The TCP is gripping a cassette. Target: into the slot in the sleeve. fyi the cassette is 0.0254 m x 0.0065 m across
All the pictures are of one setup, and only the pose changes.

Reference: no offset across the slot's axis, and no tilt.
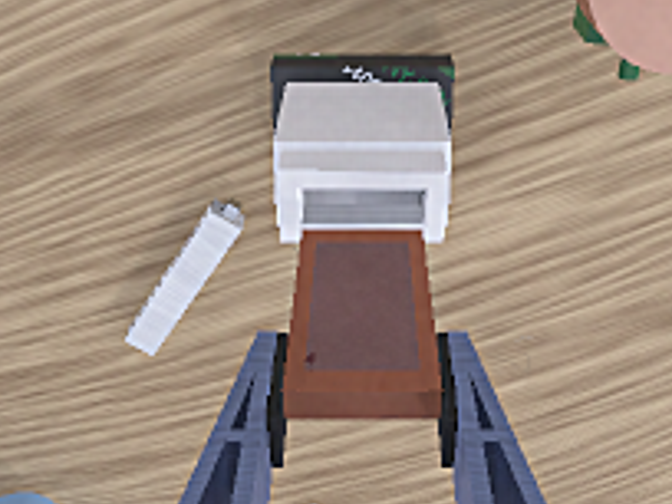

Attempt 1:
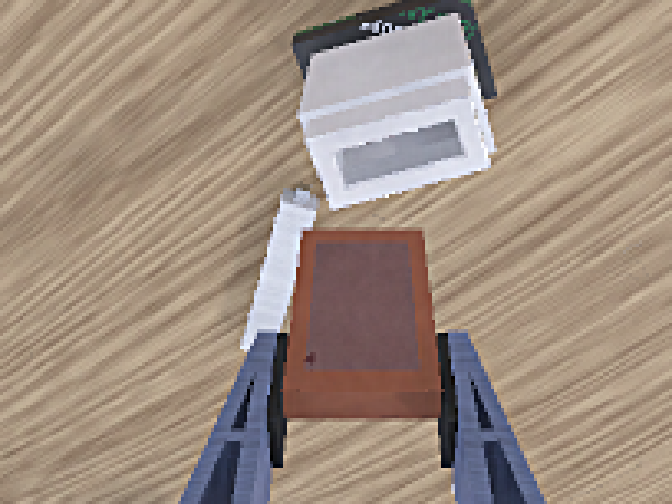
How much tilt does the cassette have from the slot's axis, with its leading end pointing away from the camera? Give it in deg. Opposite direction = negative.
2
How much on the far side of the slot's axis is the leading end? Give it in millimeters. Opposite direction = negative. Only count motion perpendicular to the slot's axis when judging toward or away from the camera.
12.0
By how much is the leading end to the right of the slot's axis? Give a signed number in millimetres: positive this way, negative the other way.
-7.6
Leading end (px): (362, 242)
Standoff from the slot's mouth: 17.1 mm
